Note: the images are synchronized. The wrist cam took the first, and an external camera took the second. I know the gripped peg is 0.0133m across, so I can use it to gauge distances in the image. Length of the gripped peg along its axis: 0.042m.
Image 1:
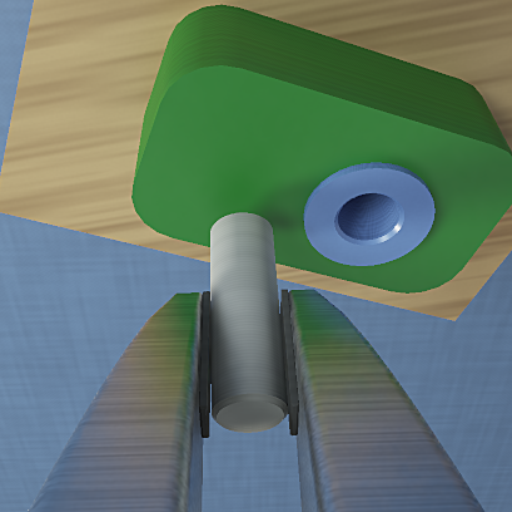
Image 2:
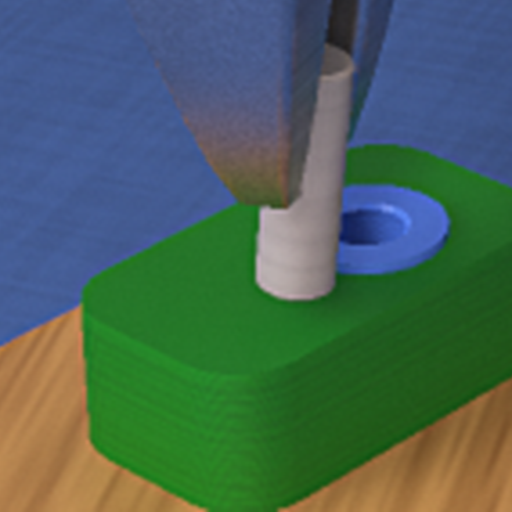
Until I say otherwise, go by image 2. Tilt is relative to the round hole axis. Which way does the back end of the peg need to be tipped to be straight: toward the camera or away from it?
The back end needs to be tipped away from the camera.
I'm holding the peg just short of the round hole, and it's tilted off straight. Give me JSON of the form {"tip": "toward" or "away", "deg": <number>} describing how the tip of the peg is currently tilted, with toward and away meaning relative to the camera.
{"tip": "away", "deg": 2}
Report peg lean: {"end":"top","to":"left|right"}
{"end":"top","to":"right"}
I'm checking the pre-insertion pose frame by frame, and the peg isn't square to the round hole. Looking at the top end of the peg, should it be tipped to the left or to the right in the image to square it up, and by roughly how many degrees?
To the left, about 7°
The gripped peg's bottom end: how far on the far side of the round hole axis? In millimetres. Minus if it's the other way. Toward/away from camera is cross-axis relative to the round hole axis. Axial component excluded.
-24.8
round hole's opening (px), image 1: (369, 219)
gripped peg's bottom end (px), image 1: (241, 230)
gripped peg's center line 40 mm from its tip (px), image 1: (249, 407)
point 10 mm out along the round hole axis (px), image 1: (377, 252)
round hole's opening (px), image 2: (366, 223)
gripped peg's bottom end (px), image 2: (294, 282)
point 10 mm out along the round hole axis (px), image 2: (364, 171)
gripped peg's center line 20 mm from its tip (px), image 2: (304, 176)
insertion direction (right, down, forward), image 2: [0.04, 0.95, 0.32]
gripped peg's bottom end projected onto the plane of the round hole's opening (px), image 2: (295, 299)
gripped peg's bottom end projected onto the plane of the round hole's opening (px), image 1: (241, 220)
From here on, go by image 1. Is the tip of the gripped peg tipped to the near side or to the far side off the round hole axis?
near side
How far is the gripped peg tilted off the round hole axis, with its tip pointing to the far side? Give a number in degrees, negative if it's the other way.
-7
